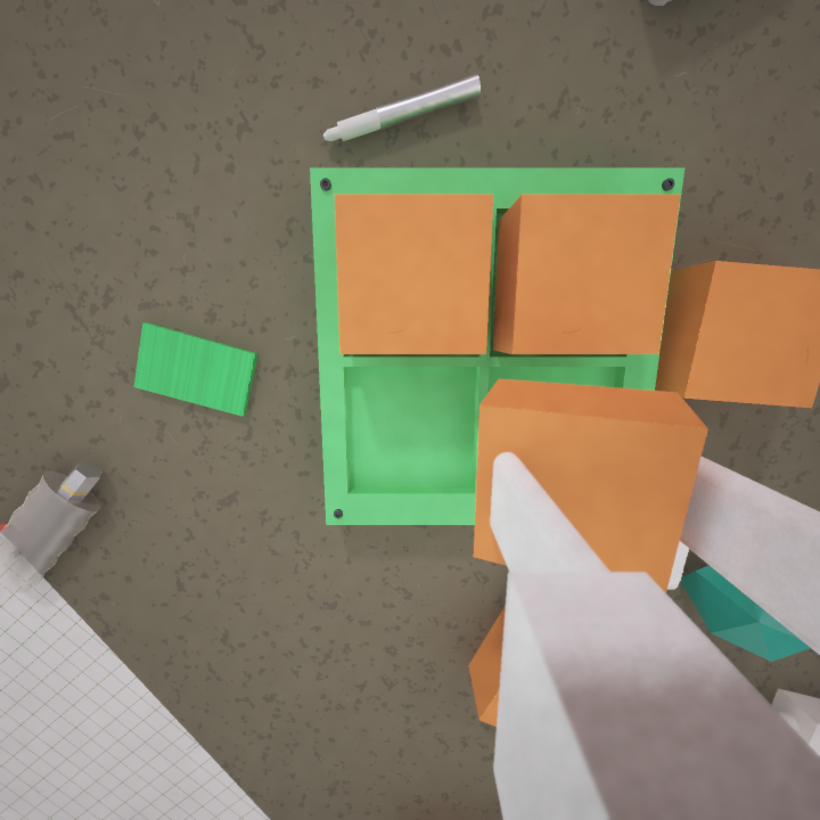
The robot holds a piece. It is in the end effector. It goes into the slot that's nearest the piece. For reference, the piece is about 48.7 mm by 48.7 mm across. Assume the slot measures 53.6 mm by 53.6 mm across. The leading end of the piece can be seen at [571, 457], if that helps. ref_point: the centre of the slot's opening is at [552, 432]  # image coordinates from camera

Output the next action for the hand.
Tilt the piece's tail end 23° to the right and 7° toward the top of the picture, pivoting on its leading end. Move the piece 6 mm to the right. Then slide it straight in.

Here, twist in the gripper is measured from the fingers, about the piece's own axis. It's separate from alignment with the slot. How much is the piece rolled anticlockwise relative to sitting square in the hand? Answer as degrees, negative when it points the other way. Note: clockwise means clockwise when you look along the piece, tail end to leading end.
2

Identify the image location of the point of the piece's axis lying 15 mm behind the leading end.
[570, 479]

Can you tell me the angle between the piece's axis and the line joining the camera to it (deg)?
25

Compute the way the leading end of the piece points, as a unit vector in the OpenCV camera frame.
[0.40, -0.31, 0.86]

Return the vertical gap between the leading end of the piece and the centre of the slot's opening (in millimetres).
33

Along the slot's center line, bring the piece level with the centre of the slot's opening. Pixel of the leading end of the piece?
[536, 431]

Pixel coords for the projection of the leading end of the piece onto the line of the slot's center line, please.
[591, 459]
